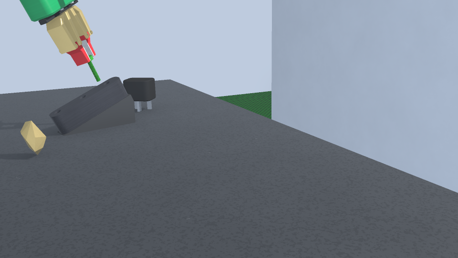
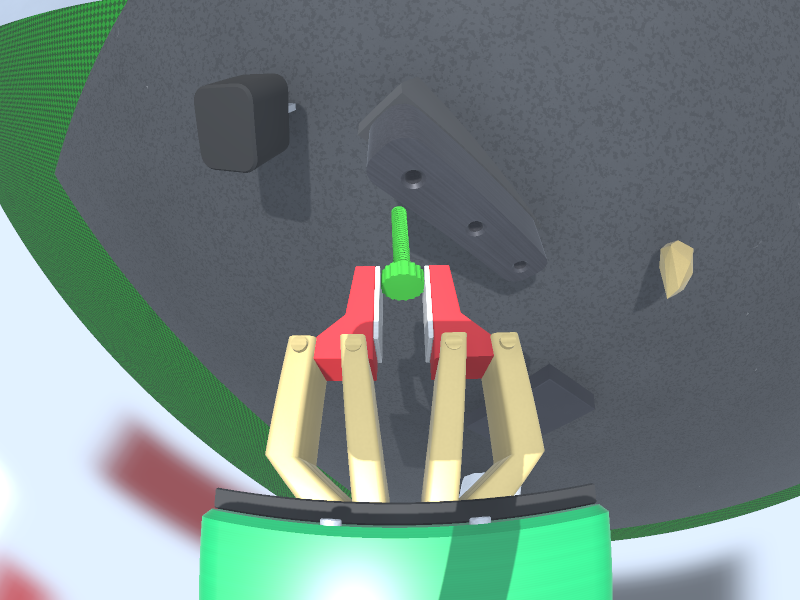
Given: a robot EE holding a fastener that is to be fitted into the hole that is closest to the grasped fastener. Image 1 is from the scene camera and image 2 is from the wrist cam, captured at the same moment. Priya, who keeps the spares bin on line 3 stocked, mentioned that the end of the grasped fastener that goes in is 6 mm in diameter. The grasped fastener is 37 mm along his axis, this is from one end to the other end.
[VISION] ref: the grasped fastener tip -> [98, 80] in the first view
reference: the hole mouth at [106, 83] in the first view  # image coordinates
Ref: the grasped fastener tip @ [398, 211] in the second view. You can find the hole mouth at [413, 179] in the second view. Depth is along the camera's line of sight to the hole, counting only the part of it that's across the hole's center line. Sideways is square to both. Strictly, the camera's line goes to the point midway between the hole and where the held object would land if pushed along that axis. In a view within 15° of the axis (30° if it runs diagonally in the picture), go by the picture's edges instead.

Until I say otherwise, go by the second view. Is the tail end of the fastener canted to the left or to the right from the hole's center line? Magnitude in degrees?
Right, 1.1°

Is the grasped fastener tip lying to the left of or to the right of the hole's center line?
Left

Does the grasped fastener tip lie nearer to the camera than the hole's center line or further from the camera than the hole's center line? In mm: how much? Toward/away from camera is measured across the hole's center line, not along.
Further, 12 mm

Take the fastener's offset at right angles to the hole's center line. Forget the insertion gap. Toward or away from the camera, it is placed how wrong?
Too far away from the camera

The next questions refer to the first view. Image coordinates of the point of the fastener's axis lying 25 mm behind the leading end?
[90, 64]

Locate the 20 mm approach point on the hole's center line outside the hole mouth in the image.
[100, 70]

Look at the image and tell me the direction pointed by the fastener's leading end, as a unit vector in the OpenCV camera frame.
[0.30, 0.82, 0.49]

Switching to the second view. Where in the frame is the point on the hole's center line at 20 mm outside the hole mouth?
[416, 215]

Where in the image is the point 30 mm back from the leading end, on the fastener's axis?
[402, 271]

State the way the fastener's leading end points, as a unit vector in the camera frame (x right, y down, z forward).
[-0.03, -0.82, 0.57]

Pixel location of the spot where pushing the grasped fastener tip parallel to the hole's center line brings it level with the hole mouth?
[398, 203]

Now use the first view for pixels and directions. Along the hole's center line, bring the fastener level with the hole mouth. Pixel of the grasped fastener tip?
[100, 83]

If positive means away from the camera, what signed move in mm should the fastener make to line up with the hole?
-11 mm

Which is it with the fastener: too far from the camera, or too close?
Too far from the camera, 11 mm.

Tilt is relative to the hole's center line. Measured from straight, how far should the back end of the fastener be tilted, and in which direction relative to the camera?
1.6°, away from the camera

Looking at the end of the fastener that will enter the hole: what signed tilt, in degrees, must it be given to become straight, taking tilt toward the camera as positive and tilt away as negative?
1.6°
